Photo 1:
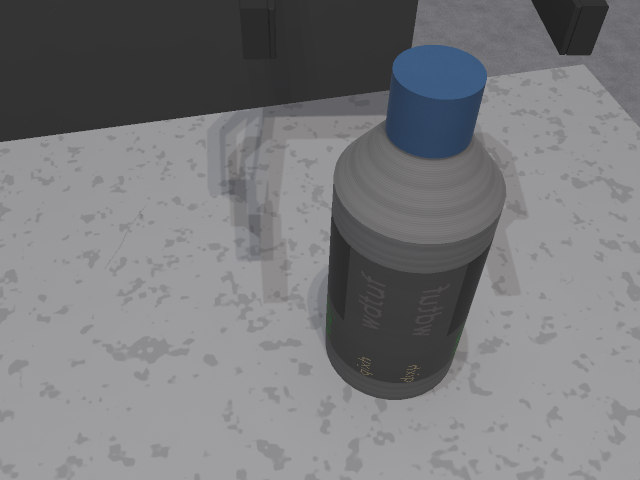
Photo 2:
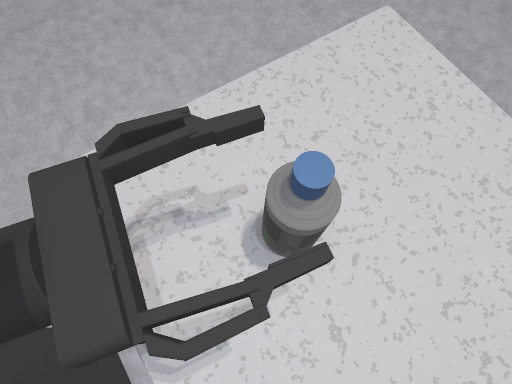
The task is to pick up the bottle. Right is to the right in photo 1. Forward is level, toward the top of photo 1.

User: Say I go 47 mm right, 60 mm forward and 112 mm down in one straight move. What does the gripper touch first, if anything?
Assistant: Nothing
